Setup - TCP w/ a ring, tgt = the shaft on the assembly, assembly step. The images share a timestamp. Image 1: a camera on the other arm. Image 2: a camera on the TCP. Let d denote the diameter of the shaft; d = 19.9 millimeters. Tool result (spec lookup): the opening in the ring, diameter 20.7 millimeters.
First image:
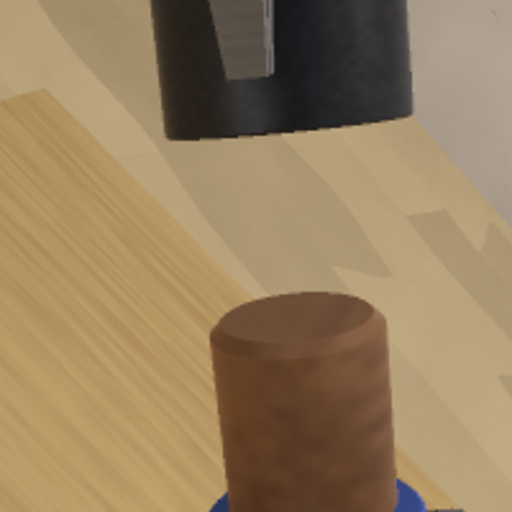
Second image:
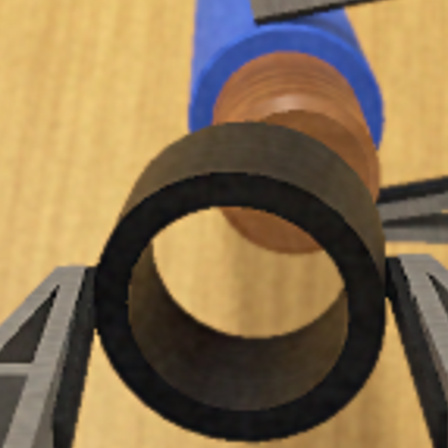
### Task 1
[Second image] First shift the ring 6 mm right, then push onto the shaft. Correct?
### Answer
Not yet. Tilt the ring's back end 7° right, pivoting on its leading end. Then make that move, and guide it straight on.
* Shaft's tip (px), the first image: (296, 315)
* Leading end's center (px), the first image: (288, 127)
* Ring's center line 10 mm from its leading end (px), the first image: (280, 34)
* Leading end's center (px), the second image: (250, 246)
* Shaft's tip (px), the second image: (296, 180)
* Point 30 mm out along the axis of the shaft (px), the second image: (314, 281)
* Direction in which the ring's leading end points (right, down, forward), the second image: [0.18, -0.25, 0.95]
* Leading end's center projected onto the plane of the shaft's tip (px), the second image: (246, 182)
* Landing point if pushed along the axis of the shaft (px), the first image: (303, 299)
